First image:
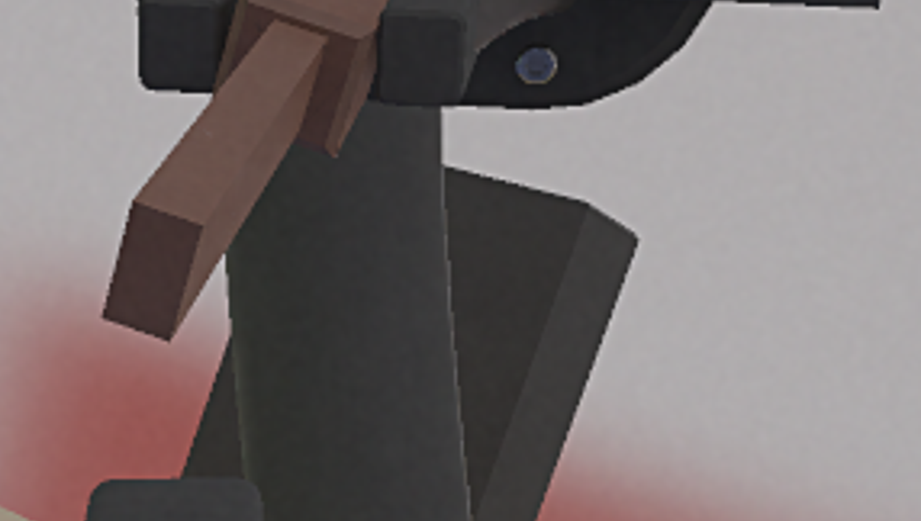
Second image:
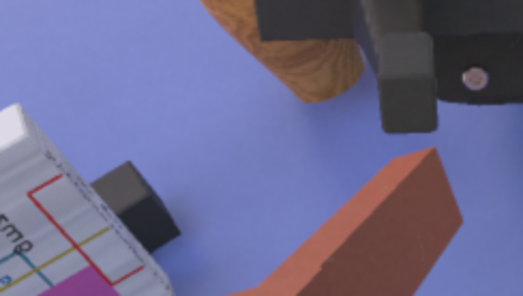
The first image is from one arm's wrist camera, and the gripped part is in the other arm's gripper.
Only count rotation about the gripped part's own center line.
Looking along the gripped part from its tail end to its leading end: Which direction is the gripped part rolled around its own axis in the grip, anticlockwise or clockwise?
anticlockwise

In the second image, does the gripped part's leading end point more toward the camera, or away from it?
away

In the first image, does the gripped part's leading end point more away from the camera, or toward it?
toward
